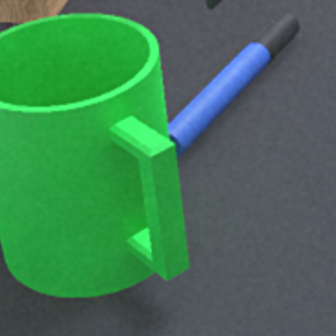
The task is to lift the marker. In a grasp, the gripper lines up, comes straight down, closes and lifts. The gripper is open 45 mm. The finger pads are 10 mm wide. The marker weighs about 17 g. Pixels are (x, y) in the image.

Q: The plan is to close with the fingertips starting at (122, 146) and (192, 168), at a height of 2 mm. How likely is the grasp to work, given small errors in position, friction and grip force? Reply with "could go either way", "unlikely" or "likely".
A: could go either way
